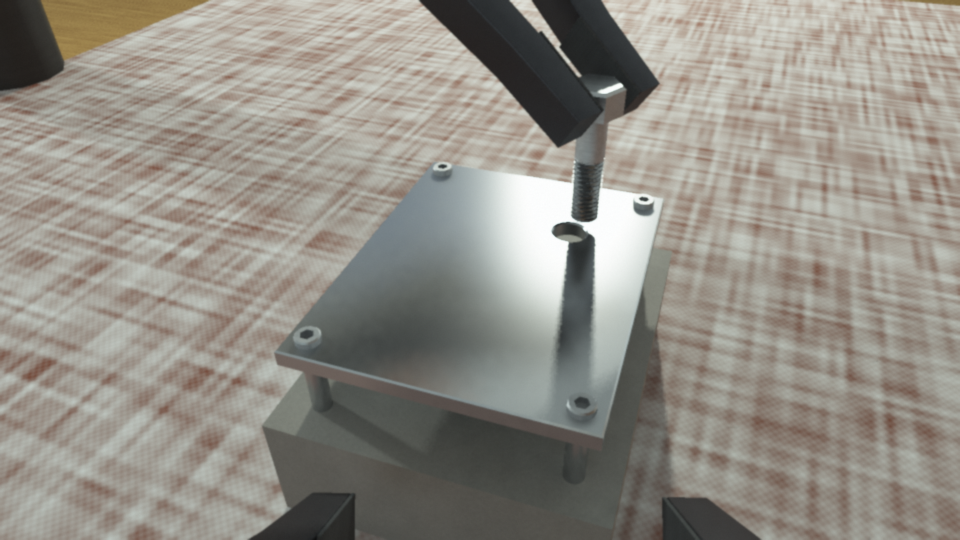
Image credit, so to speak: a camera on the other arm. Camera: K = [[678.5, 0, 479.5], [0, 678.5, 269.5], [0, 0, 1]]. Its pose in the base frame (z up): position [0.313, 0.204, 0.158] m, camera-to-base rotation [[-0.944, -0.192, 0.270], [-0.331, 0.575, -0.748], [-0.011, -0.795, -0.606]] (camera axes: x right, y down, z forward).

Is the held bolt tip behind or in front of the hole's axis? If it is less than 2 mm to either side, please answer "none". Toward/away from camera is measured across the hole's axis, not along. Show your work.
Lower end at x=583, y=215, hole at x=569, y=231
Gap along the axis ≈ 3.1 mm
Pushed straight in, it lands at x=583, y=225
Its miss has a component of 7.3 px away from the viewer
Scale that way ≈ 2.01 px/mm
Offset = 7.3 / 2.01 = 3.6 mm
Answer: behind

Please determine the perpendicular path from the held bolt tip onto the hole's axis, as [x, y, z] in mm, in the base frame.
[2.8, 4.2, 0.0]

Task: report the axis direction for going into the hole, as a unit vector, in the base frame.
[0.00, 0.00, -1.00]

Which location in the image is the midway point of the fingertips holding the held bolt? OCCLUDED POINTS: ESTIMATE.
x=610, y=114

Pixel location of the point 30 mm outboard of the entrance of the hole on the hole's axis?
x=577, y=130

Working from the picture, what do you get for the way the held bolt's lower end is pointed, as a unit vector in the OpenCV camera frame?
[0.01, 0.80, 0.61]
